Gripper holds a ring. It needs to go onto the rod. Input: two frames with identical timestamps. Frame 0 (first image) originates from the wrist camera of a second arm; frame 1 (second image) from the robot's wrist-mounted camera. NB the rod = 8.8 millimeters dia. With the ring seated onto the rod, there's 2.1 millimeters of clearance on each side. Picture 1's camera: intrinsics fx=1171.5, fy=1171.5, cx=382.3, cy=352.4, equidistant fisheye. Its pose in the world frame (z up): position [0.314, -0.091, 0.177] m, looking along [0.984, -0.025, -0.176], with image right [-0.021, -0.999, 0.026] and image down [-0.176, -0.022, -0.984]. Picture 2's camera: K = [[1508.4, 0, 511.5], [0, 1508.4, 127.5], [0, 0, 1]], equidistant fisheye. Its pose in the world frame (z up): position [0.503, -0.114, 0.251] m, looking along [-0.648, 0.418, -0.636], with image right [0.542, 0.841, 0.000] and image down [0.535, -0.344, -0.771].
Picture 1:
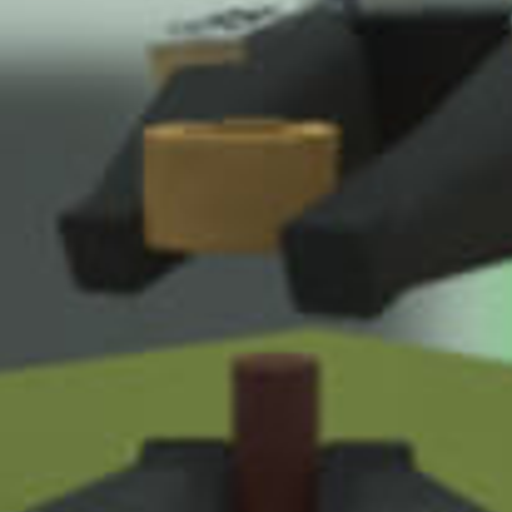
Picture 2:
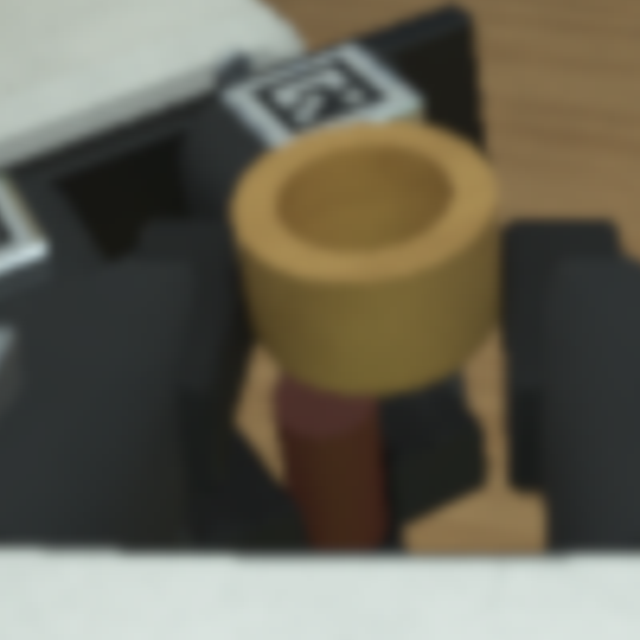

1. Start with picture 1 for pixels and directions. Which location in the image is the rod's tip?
[275, 360]
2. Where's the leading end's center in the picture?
[241, 237]
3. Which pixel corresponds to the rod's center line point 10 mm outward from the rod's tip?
[275, 259]
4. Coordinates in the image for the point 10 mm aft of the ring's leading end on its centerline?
[240, 138]
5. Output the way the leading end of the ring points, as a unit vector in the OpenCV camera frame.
[-0.01, 0.96, 0.26]
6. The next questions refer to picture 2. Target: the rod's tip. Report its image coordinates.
[323, 396]
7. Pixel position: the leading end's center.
[377, 309]
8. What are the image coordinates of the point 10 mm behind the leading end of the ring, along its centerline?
[365, 205]
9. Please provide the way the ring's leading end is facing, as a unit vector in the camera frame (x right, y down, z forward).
[0.04, 0.82, 0.57]
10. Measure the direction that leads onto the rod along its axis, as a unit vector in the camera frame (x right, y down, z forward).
[-0.01, 0.77, 0.63]
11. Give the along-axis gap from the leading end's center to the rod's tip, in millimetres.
12
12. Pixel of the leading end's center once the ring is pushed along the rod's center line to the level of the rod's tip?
[385, 408]
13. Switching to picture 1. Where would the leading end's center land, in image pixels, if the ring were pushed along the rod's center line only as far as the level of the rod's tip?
[241, 353]
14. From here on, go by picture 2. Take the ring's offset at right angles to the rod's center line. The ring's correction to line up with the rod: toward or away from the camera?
Away
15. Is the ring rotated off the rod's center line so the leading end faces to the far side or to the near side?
Near side
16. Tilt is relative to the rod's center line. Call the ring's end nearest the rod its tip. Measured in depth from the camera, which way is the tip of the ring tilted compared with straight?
Toward the camera
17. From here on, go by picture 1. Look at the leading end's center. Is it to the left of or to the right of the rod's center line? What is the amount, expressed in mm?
3 mm left
